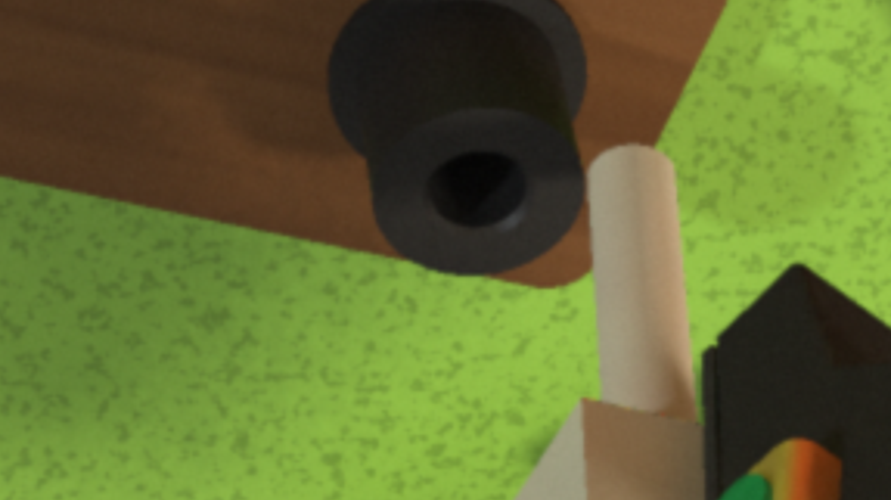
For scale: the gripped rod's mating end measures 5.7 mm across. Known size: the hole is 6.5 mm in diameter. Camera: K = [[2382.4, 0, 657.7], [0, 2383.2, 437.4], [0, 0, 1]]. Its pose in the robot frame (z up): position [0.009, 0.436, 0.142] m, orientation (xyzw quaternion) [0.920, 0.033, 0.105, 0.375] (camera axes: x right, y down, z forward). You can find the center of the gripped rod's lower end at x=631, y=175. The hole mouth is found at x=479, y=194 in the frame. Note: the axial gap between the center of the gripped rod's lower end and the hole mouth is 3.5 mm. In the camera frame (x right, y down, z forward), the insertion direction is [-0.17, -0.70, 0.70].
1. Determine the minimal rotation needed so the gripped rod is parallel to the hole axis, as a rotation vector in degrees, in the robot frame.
[-8, 5, 0]

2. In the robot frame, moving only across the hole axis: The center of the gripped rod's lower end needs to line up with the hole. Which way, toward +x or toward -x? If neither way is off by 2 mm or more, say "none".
-x

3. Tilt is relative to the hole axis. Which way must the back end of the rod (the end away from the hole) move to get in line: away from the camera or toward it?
Toward it

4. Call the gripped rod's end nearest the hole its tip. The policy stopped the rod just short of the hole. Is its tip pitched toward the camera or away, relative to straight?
Its tip is pitched toward the camera.

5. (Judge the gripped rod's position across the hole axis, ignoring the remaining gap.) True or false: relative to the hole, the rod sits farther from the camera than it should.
False

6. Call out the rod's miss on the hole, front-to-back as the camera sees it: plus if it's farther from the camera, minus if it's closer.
-2 mm

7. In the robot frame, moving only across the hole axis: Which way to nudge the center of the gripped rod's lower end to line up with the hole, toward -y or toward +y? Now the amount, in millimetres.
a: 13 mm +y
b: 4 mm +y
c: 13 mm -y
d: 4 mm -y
d

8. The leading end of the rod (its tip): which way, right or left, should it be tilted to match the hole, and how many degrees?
Left, 7.0°

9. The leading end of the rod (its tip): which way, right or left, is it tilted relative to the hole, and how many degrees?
Right, 7.0°

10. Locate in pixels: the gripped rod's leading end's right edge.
x=674, y=170

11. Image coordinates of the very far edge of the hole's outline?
x=488, y=231

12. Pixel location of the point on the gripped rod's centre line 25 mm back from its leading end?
x=654, y=483

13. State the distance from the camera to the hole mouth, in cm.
16.1 cm

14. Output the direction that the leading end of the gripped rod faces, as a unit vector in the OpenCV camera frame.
[-0.06, -0.79, 0.60]

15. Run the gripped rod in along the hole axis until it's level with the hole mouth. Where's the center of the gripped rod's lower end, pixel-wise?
x=622, y=142

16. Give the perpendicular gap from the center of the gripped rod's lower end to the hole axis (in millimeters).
10 mm
